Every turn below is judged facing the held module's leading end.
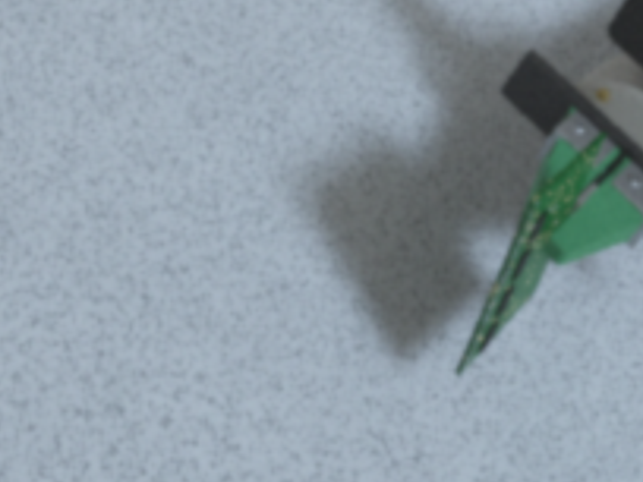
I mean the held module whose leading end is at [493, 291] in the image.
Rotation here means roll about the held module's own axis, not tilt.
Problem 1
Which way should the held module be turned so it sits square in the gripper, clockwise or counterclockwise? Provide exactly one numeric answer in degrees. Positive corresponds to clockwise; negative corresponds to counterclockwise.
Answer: 11

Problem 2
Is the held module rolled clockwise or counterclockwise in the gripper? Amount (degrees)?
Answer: counterclockwise, 11°
